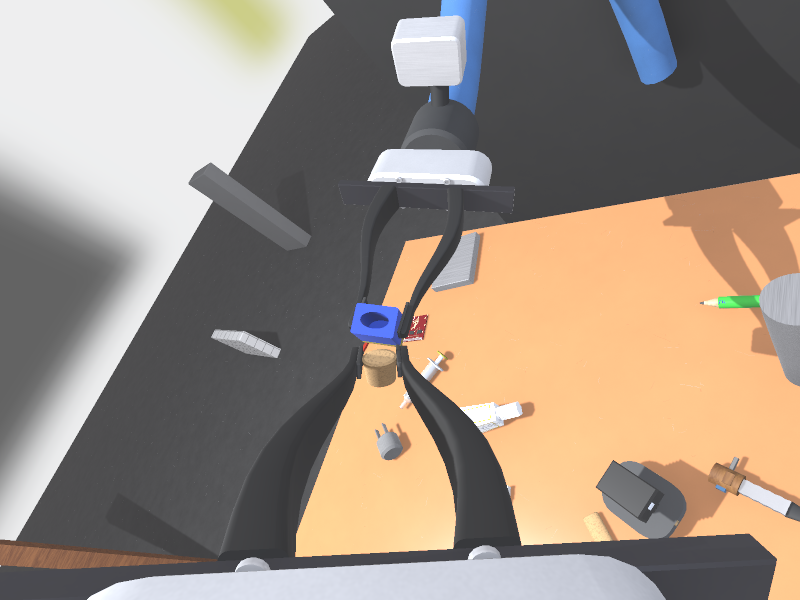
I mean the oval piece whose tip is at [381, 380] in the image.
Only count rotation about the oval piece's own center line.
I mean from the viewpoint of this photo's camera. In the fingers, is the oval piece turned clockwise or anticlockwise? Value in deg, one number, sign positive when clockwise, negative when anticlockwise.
-5
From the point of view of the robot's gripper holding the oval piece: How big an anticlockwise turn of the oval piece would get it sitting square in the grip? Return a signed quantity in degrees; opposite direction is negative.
-5
